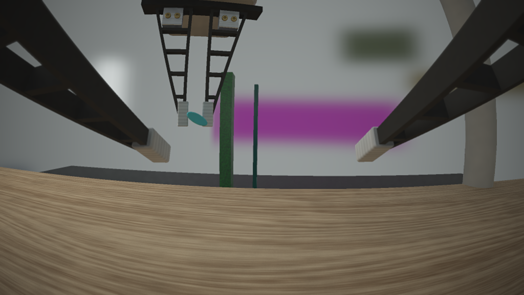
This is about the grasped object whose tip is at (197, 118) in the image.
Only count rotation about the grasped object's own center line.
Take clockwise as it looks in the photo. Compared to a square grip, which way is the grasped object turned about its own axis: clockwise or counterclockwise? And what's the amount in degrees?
28 degrees clockwise
